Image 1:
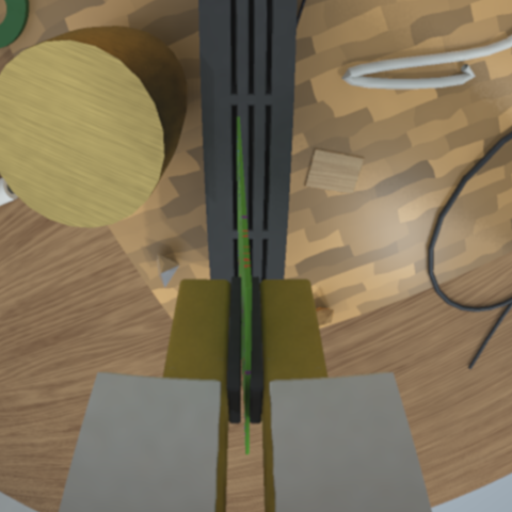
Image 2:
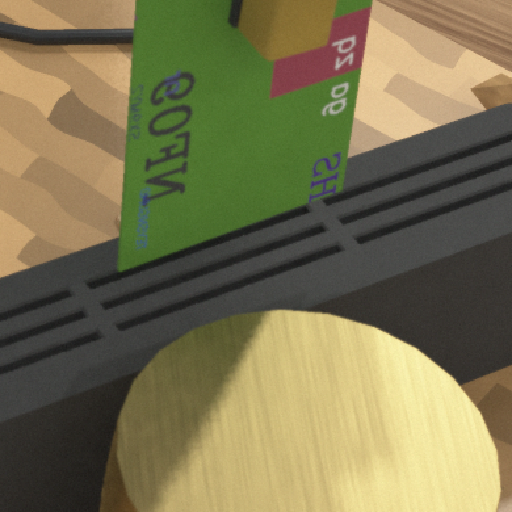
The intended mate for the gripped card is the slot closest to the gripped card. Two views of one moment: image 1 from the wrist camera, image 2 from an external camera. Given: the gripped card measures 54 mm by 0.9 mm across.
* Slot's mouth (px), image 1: [234, 172]
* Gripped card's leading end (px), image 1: [238, 188]
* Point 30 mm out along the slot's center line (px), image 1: [232, 211]
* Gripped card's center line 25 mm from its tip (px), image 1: [240, 224]
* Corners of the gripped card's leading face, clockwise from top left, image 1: [237, 120], [239, 120], [240, 247], [238, 247]
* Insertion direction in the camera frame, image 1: [0.00, -0.40, 0.92]
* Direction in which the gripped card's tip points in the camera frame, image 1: [-0.03, -0.38, 0.93]
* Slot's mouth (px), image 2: [231, 285]
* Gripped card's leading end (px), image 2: [231, 229]
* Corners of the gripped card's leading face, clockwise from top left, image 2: [123, 267], [334, 190], [336, 193], [125, 270]
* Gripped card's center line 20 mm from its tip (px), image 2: [240, 159]
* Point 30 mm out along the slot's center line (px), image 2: [248, 184]
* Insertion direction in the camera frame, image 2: [-0.05, 0.73, 0.68]
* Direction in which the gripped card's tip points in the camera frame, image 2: [-0.02, 0.75, 0.67]
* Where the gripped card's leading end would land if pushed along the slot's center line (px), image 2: [223, 280]
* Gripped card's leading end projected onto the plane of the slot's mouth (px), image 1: [239, 170]
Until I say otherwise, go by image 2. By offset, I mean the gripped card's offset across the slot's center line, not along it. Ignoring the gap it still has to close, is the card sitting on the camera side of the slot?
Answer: No
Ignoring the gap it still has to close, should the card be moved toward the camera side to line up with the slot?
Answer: Yes
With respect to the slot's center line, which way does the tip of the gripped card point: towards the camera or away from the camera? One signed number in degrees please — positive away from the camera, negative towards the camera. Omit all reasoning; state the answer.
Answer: -1
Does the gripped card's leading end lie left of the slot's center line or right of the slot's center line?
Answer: Left
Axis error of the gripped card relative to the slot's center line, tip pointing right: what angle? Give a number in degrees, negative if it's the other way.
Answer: 2
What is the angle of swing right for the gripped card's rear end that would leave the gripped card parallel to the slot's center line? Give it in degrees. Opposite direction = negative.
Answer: 2
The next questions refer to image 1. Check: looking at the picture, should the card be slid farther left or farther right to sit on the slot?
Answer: Farther left
